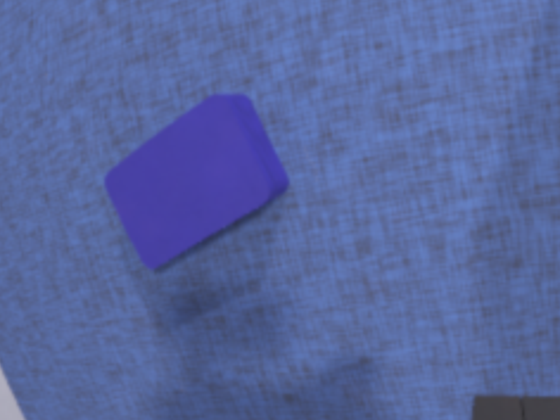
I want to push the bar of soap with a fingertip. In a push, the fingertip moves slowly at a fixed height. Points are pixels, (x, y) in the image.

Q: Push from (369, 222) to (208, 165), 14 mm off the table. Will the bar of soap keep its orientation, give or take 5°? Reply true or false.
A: false
